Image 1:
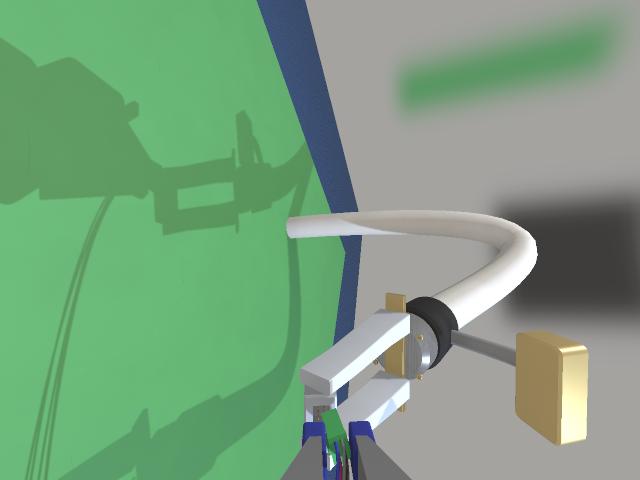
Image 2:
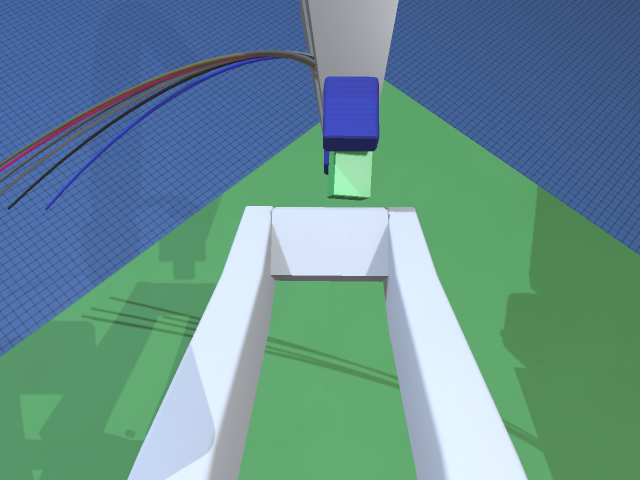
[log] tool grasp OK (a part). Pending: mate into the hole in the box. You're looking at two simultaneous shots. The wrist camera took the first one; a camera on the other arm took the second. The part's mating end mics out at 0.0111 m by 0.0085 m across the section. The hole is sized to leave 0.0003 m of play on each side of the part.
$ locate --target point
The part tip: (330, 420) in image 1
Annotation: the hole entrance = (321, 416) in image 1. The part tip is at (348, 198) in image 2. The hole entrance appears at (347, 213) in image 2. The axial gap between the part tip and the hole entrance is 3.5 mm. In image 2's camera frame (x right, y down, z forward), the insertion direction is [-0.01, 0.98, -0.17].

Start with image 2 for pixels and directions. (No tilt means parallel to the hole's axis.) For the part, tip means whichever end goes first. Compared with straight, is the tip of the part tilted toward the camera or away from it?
The tip is tilted 8° away from the camera.
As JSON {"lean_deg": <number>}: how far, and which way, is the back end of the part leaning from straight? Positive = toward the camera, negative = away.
{"lean_deg": 8}
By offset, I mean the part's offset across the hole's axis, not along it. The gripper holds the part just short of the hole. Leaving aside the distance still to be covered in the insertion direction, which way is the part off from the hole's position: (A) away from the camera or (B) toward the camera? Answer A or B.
B
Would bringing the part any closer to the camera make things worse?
Yes
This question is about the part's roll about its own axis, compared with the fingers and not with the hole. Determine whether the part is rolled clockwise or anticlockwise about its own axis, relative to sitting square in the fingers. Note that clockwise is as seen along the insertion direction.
Anticlockwise
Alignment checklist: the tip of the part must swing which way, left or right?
right
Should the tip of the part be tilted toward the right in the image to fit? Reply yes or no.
yes
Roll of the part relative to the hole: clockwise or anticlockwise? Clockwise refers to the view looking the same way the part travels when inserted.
Anticlockwise
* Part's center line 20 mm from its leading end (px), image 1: (339, 447)
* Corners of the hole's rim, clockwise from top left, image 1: (312, 405), (329, 405), (329, 426), (312, 426)
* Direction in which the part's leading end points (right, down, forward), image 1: [-0.17, 0.01, 0.99]
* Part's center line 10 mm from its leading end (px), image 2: (349, 165)
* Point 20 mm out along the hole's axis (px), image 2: (347, 151)
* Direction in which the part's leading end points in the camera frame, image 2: [-0.05, 1.00, -0.03]
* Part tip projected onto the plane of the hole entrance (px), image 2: (348, 209)
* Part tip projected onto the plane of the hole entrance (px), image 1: (330, 415)
